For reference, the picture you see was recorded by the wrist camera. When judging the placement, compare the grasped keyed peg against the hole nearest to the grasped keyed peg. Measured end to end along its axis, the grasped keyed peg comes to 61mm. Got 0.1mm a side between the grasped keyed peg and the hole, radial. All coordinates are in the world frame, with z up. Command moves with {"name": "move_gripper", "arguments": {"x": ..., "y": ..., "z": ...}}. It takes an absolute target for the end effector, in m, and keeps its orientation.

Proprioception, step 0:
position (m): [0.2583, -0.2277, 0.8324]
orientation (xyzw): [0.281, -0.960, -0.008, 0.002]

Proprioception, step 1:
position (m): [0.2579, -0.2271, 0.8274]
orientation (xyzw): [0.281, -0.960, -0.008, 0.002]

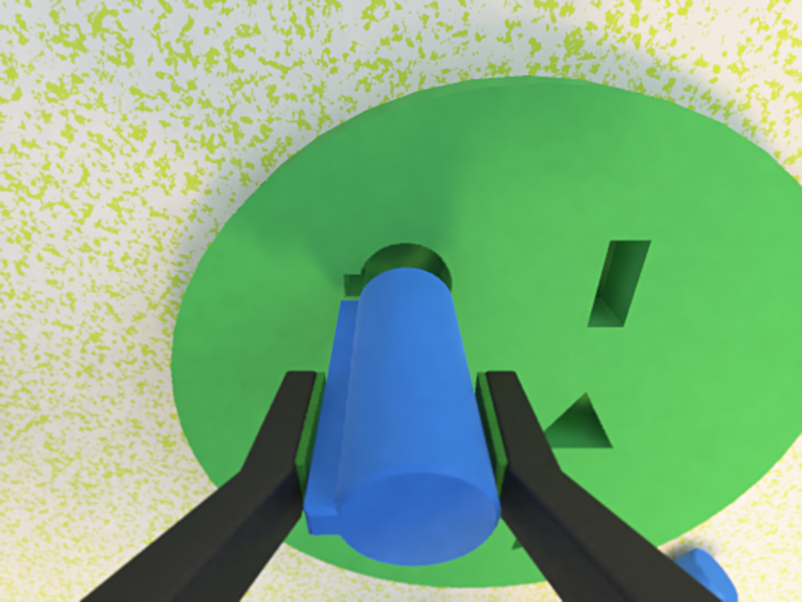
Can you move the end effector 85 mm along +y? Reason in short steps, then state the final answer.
Now at [0.2579, -0.2271, 0.8274]
Move by [0.0000, 0.0850, 0.0000]
x: 0.2579 + 0.0000 = 0.2579
y: -0.2271 + 0.0850 = -0.1421
z: 0.8274 + 0.0000 = 0.8274
=> {"name": "move_gripper", "arguments": {"x": 0.2579, "y": -0.1421, "z": 0.8274}}
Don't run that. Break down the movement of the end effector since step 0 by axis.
[-0.0004, 0.0006, -0.0050]
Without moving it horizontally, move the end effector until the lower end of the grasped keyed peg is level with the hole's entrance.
{"name": "move_gripper", "arguments": {"x": 0.2579, "y": -0.2271, "z": 0.8185}}
